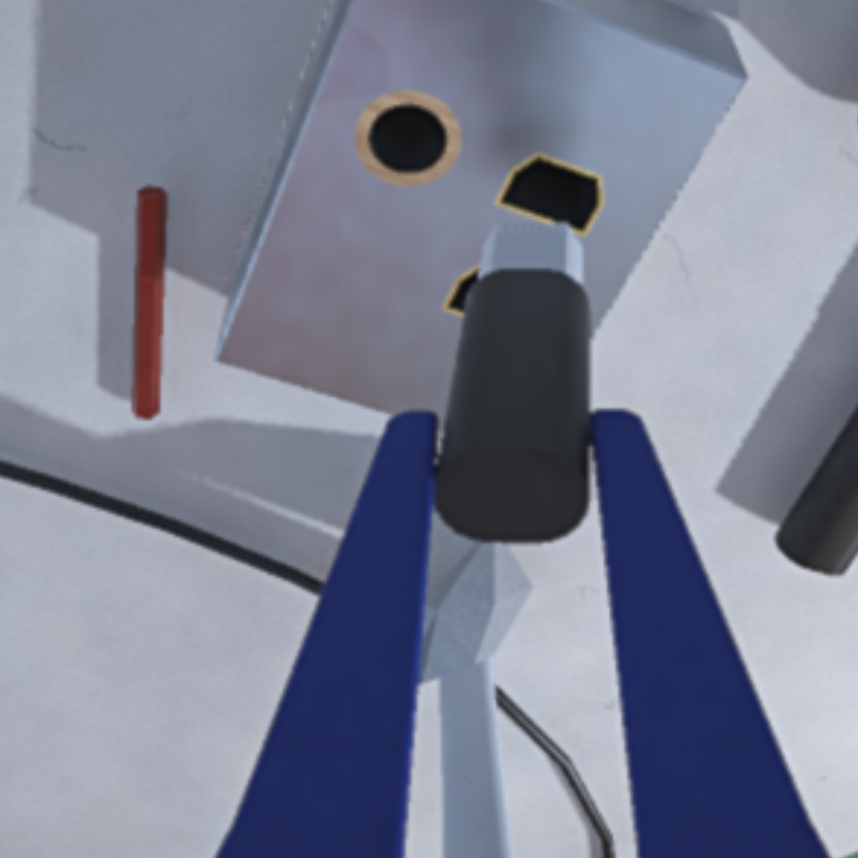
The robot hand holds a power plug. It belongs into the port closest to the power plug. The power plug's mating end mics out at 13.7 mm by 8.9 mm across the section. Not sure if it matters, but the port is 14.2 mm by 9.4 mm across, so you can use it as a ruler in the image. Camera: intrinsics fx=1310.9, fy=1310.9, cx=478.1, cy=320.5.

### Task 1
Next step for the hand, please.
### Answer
Tilt the power plug's tail end 4.3° right and 8.9° farther from the camera, pivoting on its leading end. Roll it 24.4° clockwise, as seen from its tail end. Shift the power plug 4.2 mm right and 0.8 mm farther from the camera. Then slide it straight in.
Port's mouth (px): (555, 192)
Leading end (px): (532, 251)
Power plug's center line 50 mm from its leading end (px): (515, 448)
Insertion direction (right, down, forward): [-0.02, -0.59, 0.81]
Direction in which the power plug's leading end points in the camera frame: [0.07, -0.47, 0.88]
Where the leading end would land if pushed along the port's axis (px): (526, 191)
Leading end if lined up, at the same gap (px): (562, 252)
